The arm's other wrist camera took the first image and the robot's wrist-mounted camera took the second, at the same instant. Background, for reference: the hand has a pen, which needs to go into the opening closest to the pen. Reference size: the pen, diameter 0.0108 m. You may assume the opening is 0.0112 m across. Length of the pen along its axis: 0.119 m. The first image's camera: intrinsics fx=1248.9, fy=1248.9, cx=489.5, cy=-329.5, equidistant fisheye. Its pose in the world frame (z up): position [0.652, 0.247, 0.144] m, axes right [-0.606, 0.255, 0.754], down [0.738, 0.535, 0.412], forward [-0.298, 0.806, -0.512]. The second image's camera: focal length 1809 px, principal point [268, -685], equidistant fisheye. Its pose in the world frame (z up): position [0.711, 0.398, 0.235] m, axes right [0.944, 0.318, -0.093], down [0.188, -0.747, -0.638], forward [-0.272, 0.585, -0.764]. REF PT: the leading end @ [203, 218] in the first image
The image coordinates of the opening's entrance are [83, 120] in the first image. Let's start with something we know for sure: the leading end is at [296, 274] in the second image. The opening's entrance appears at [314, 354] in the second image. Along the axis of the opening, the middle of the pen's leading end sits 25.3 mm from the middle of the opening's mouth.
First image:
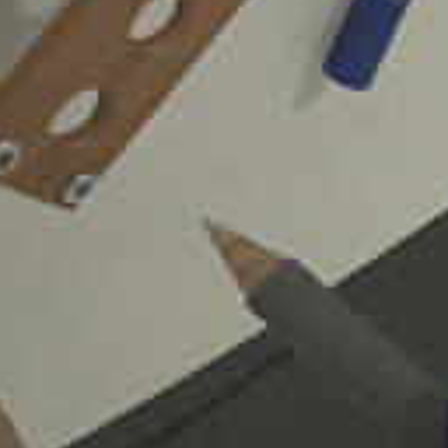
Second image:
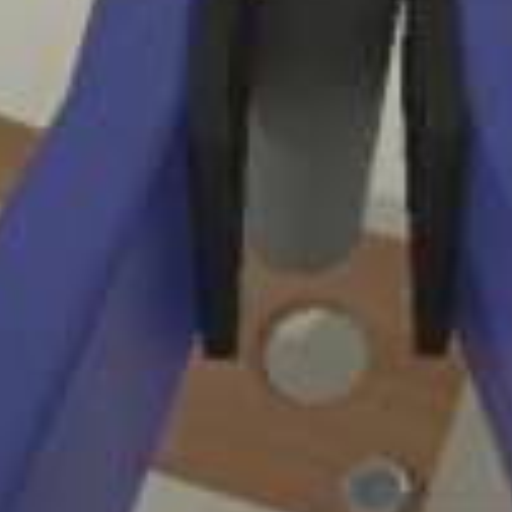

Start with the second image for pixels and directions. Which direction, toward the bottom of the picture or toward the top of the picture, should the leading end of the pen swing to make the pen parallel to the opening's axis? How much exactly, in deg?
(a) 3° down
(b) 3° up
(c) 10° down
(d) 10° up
d
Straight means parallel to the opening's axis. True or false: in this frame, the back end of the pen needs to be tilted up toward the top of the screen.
False
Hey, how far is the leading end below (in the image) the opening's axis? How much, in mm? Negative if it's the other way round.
-5
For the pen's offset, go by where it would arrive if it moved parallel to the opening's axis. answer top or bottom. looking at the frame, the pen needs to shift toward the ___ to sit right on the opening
bottom
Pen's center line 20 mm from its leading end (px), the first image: [297, 306]
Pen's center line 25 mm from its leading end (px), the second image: [306, 177]
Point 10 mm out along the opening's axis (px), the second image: [307, 342]
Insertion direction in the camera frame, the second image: [0.09, 0.64, 0.76]
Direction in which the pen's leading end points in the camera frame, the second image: [-0.02, 0.77, 0.64]
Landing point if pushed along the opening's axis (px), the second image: [315, 310]
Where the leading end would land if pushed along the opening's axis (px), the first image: [104, 120]
